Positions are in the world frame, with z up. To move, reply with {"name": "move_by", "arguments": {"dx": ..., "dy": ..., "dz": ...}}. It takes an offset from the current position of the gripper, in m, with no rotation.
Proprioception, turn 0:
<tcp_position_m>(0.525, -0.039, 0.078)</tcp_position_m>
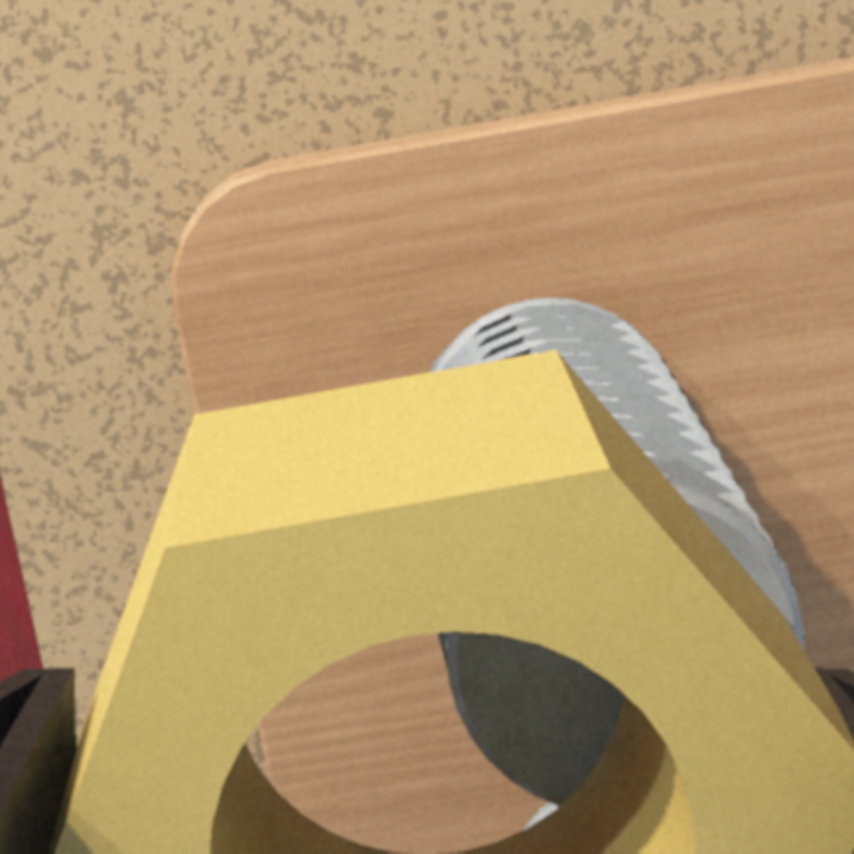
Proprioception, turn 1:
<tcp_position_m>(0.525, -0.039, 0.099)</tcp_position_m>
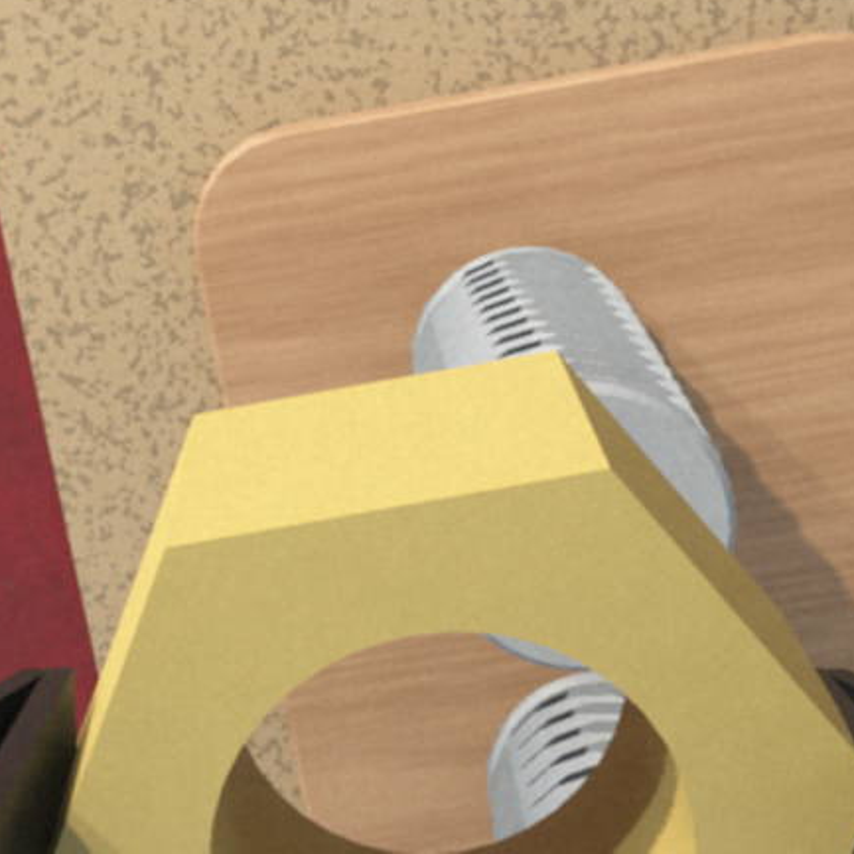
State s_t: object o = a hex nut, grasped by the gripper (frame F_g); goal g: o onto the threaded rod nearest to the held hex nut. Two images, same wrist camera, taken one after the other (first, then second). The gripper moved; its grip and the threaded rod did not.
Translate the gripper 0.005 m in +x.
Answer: {"name": "move_by", "arguments": {"dx": 0.005, "dy": 0.000, "dz": 0.000}}
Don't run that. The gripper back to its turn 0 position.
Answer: {"name": "move_by", "arguments": {"dx": 0.000, "dy": 0.000, "dz": -0.021}}
